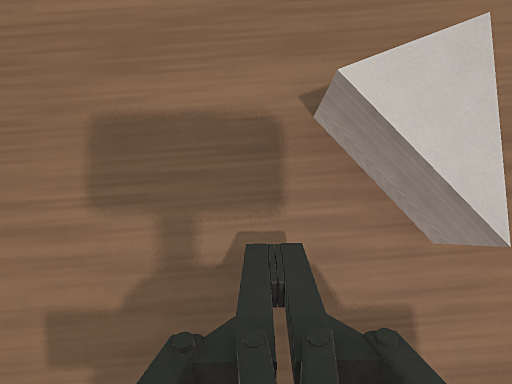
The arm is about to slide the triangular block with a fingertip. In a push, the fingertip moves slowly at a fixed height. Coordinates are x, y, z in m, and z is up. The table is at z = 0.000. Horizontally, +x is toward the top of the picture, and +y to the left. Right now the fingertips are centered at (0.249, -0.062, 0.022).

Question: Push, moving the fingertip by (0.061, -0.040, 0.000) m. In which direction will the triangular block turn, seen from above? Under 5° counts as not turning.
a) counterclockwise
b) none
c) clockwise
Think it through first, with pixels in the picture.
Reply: The push goes from (273, 255) to (386, 79).
In the picture, it goes mostly up.
The center of mass is at (412, 128).
The push's line passes left of the center of mass.
Pushing up, left of the center of mass, turns it clockwise.
Answer: c
